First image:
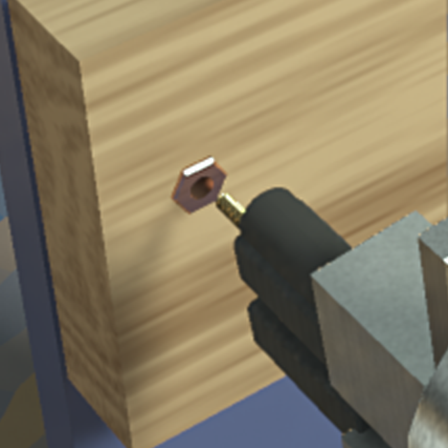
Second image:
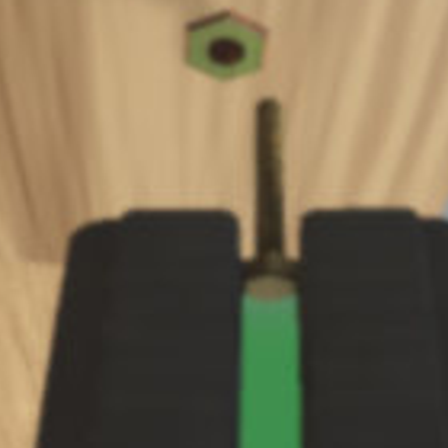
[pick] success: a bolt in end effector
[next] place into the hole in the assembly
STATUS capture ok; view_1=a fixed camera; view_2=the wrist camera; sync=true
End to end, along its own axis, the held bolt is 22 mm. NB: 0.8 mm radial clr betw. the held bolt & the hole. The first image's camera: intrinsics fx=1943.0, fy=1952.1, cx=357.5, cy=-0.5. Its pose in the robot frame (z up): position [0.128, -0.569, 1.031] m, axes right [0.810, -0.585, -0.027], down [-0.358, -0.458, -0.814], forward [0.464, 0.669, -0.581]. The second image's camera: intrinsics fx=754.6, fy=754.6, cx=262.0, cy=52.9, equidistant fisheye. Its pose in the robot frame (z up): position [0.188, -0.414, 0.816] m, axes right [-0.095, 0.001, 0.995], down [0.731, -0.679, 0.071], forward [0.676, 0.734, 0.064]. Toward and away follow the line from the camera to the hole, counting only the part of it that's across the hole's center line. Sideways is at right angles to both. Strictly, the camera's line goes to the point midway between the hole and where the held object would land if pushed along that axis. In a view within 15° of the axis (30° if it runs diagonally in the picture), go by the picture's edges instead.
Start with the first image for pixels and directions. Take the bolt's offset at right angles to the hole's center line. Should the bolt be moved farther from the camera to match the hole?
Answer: Yes
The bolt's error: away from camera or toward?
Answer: Toward the camera.
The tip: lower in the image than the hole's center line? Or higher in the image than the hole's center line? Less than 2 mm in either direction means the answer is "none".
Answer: none
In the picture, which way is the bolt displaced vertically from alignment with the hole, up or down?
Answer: Up
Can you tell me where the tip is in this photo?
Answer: (222, 200)
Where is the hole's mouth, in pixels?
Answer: (201, 187)
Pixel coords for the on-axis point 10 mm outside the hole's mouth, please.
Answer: (234, 220)
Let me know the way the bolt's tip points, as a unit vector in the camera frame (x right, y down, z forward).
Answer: [-0.59, -0.46, 0.67]
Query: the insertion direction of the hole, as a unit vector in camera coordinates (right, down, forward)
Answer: [-0.59, -0.46, 0.67]
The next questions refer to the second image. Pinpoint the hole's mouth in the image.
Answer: (225, 52)
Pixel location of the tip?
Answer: (268, 106)
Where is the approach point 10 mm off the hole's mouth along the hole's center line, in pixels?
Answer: (222, 116)
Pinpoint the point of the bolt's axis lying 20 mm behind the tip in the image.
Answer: (269, 272)
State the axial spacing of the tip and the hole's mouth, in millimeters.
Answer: 10 mm
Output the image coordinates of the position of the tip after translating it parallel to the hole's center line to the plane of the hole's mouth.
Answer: (268, 44)
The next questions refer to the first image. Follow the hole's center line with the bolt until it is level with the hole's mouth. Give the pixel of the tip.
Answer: (191, 170)
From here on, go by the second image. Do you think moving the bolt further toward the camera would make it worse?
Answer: Yes
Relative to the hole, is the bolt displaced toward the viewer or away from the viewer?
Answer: Toward the viewer
